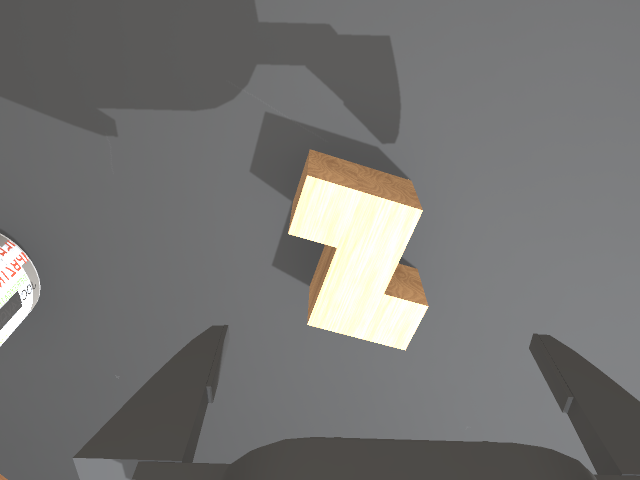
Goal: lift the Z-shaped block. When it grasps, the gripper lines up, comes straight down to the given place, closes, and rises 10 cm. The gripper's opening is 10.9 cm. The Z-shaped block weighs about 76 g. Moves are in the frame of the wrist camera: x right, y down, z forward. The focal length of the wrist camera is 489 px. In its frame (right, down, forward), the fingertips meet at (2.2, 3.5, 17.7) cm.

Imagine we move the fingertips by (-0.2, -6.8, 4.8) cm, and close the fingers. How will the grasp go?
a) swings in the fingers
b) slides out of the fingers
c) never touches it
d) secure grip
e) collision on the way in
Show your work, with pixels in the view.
Open fingertips: (244, 164) and (481, 171)
Their height above the table: 1.7 cm
Way in: clear.
The fingers overlap it by 1.7 cm from their tips.
They meet a corner or a slope.
That's too steep for friction to hold.
Answer: b
